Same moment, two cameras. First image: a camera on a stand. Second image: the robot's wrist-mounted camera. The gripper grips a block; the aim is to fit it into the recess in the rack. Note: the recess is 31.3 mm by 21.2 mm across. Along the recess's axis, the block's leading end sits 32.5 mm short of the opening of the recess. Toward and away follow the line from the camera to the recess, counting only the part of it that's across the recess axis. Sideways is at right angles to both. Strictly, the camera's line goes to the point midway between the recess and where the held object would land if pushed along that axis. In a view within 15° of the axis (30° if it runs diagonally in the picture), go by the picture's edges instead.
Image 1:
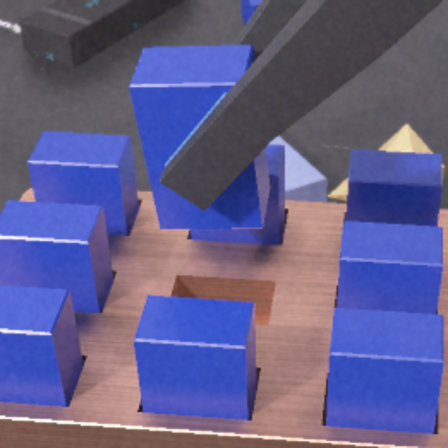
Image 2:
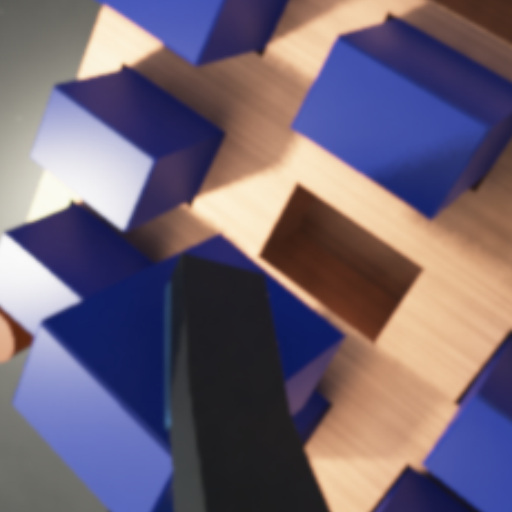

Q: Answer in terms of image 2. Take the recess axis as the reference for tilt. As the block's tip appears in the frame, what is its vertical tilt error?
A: Tip tilted down
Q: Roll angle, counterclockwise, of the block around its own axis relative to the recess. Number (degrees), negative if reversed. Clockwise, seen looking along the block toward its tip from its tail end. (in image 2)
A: 0.0
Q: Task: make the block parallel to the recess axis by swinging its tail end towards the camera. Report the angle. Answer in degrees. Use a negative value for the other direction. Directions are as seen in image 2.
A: 4.7
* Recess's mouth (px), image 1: (221, 299)
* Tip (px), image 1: (216, 209)
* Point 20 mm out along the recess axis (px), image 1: (218, 245)
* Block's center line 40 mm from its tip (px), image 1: (195, 82)
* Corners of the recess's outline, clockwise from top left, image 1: (176, 274), (276, 281), (268, 325), (164, 317)
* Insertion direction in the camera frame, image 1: [-0.01, 0.71, 0.71]
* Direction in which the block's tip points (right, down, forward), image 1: [0.08, 0.67, 0.74]
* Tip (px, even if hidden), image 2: (262, 318)
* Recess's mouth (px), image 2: (335, 262)
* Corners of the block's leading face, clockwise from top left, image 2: (223, 235), (344, 334), (302, 402), (191, 303)
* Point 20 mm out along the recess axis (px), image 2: (293, 295)
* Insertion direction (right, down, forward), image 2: [0.57, -0.24, 0.79]
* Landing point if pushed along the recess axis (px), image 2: (335, 261)
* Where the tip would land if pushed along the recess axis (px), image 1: (221, 298)
